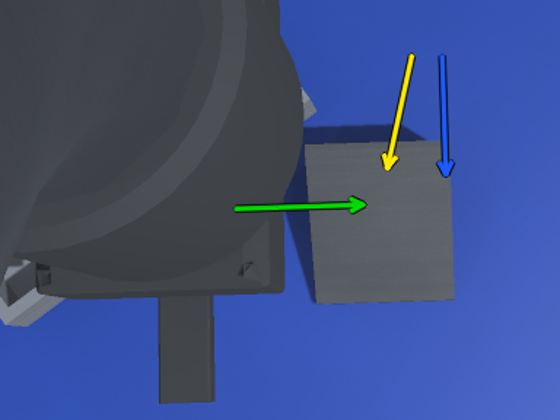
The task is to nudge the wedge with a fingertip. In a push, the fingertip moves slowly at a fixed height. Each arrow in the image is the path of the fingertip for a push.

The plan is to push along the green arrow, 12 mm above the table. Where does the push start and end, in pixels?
From [236, 208] to [363, 204]

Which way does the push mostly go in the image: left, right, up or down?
right

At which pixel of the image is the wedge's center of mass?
[381, 206]

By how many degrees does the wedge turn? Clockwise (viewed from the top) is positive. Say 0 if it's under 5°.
0
